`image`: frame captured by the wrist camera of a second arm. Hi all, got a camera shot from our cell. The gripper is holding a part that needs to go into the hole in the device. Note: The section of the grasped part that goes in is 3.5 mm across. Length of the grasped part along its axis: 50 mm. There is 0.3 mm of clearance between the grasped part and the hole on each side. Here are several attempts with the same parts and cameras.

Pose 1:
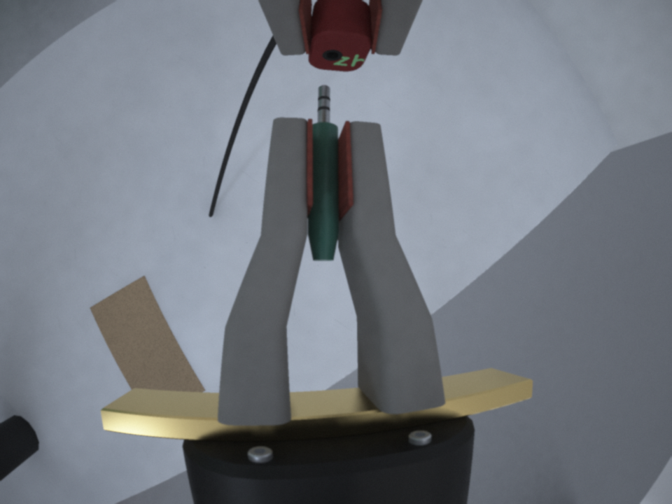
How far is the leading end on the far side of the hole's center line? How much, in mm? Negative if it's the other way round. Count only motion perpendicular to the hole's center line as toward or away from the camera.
-4.2

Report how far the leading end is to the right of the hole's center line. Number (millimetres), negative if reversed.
-2.4
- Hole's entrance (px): [332, 55]
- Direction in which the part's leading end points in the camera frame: [-0.01, -1.00, 0.08]
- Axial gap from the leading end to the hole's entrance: 14.8 mm

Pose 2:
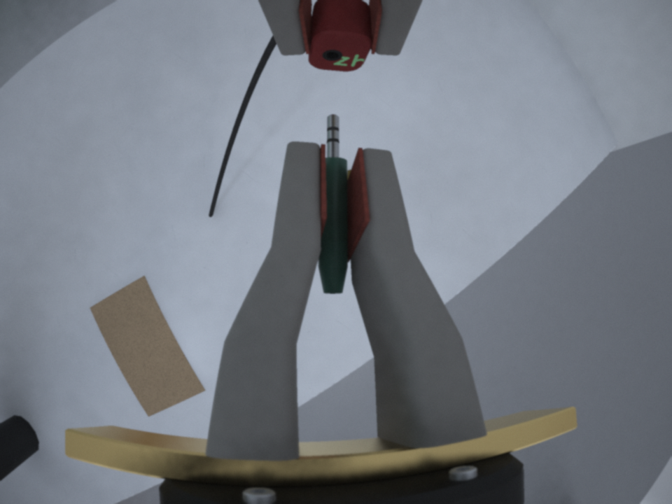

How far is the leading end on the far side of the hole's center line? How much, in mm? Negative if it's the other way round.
-2.1

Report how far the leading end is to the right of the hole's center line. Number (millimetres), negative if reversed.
0.3
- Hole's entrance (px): [332, 55]
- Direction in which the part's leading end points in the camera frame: [0.00, -1.00, 0.01]
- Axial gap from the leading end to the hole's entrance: 23.4 mm

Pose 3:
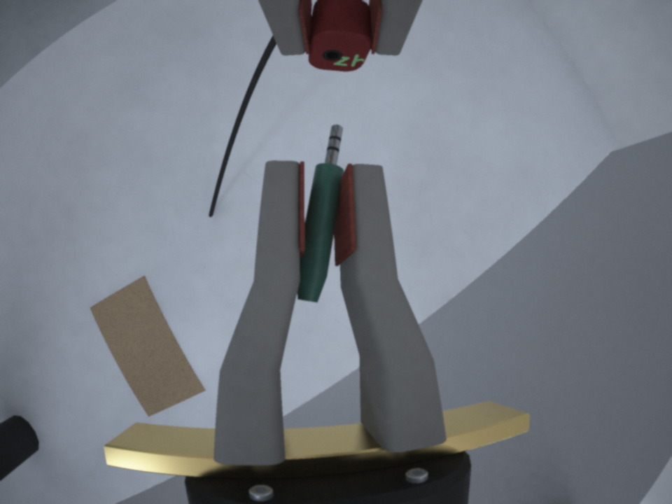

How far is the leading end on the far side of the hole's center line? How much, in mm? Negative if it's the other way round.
-0.4

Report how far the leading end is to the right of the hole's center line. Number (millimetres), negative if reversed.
1.6
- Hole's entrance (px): [332, 55]
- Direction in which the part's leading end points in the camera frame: [0.15, -0.98, 0.15]
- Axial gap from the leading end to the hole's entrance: 26.0 mm

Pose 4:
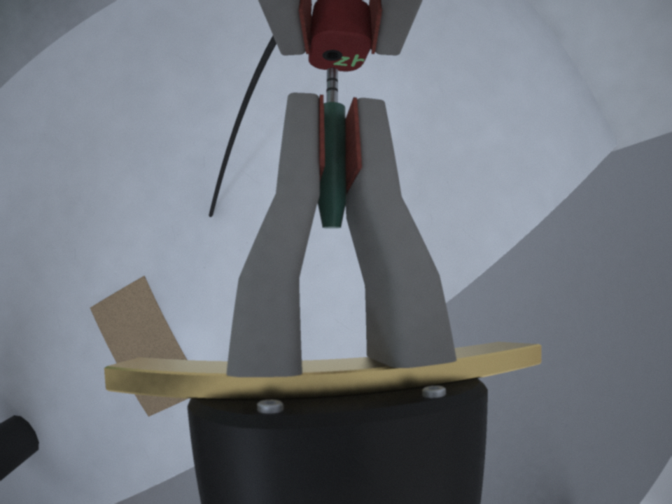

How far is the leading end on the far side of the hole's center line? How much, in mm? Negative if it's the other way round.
0.0

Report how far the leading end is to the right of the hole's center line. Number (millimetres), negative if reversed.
0.0
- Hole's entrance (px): [332, 55]
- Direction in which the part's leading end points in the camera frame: [0.00, -1.00, 0.01]
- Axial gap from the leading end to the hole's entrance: 5.7 mm

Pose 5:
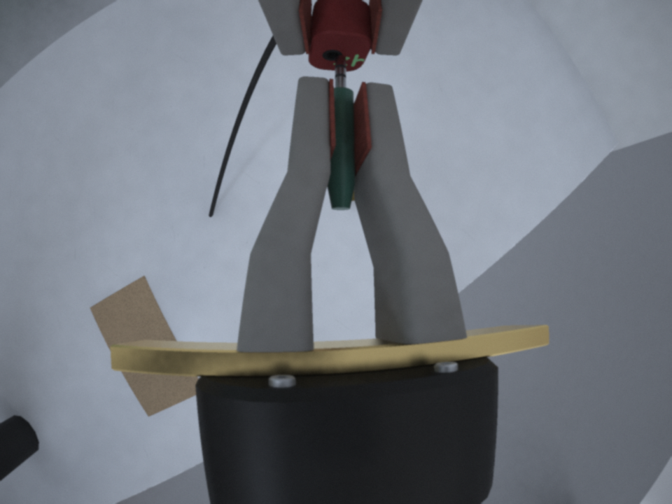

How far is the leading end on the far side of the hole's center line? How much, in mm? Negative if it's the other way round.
0.5

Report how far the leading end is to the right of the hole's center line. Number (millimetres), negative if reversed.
2.5
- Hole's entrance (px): [332, 55]
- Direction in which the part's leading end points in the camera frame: [0.00, -1.00, 0.01]
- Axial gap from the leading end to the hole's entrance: 0.3 mm
